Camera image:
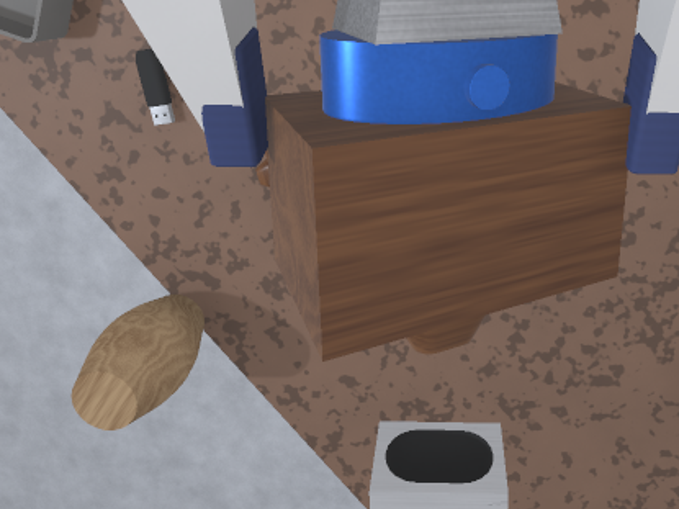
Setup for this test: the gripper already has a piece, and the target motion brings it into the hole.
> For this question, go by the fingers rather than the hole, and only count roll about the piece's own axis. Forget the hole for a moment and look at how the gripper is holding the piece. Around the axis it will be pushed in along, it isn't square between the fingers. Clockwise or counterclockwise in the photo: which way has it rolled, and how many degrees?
counterclockwise, 27 degrees
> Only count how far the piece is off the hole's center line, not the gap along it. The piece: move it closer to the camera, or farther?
Closer
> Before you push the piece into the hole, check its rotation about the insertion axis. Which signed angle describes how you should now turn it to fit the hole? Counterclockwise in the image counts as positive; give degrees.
-27°
